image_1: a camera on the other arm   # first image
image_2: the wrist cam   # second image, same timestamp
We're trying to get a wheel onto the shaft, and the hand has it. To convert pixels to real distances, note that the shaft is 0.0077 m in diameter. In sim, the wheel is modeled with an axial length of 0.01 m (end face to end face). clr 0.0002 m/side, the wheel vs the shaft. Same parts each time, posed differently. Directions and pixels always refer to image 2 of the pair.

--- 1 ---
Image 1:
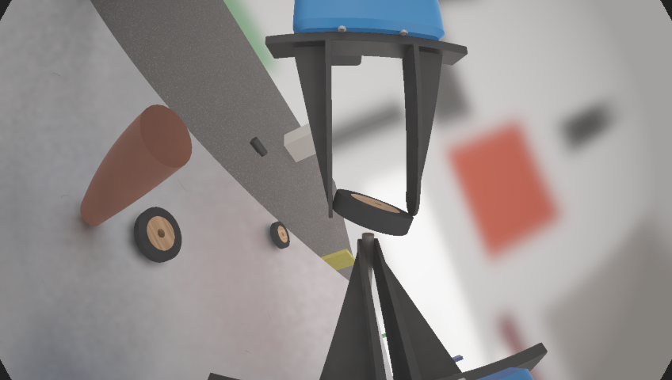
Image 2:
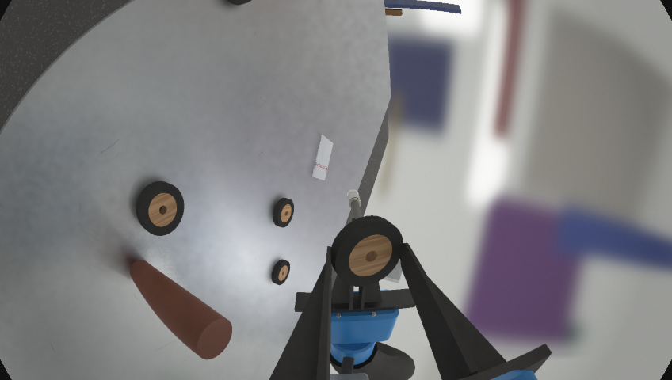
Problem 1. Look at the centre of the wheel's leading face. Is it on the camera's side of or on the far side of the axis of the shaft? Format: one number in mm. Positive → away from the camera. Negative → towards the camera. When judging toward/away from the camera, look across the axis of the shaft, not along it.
3
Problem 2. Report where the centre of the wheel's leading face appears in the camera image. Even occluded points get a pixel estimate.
[364, 248]

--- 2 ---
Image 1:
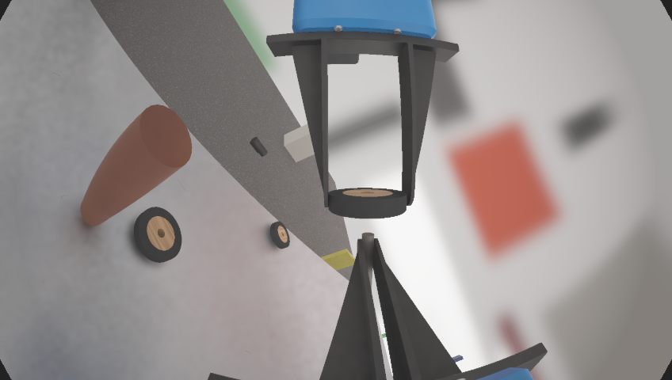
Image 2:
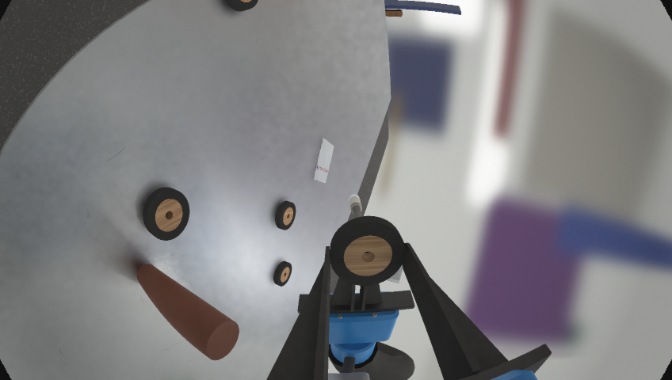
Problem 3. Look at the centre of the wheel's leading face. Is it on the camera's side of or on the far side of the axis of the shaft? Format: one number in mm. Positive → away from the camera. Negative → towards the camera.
-4
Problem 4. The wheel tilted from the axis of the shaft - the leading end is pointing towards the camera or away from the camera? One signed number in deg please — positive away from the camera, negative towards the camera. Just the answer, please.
0
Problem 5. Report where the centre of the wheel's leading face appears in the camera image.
[366, 248]

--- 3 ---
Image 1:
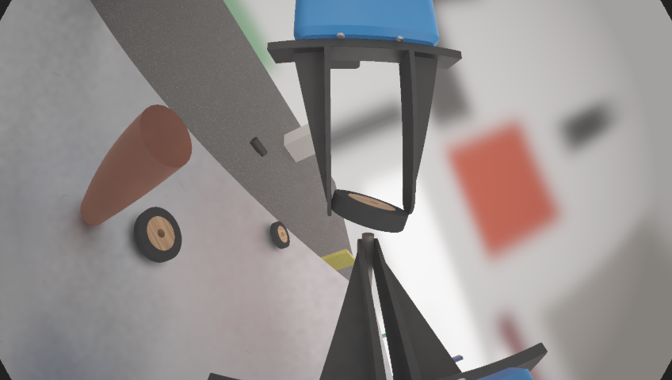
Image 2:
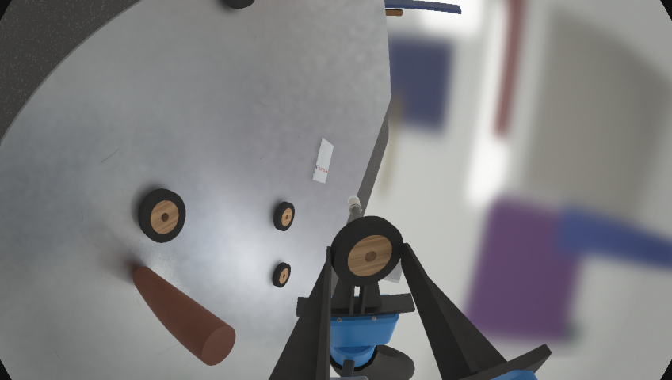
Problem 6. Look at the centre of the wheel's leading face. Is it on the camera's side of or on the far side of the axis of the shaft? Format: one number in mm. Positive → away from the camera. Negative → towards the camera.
-4
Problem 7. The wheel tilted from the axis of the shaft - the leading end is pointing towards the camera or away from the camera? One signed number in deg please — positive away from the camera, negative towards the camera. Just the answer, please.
-4
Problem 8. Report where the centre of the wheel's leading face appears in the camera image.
[364, 248]

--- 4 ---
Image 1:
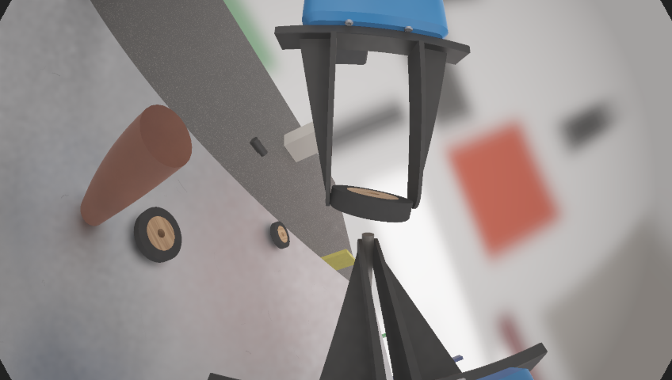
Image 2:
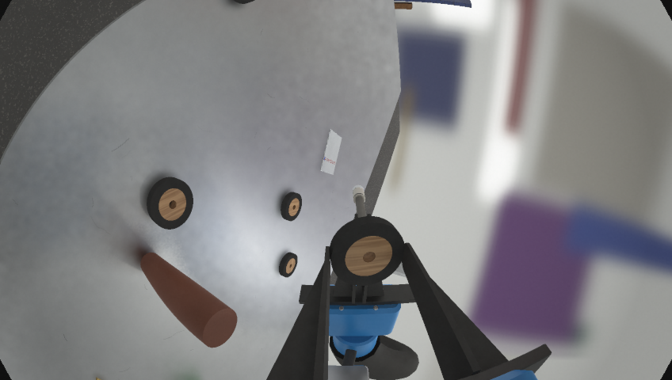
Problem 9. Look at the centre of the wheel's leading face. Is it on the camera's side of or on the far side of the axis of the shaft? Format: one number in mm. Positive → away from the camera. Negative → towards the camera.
3
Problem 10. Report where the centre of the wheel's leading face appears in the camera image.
[365, 248]
